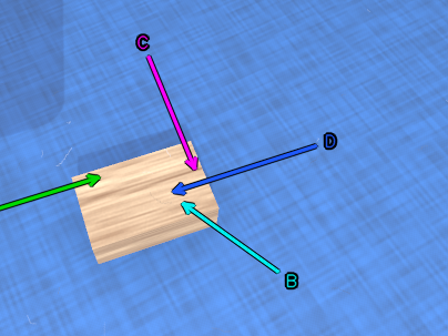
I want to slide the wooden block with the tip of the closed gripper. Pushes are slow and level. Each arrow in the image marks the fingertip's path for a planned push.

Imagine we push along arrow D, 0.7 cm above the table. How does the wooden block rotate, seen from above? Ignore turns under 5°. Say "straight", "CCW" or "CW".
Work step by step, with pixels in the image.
The push goes from (315, 146) to (174, 191).
In the image, it goes mostly left.
The center of mass is at (145, 201).
The push's line passes through the center of mass.
Pushing left, through the center of mass, slides it with almost no turn.
Answer: straight
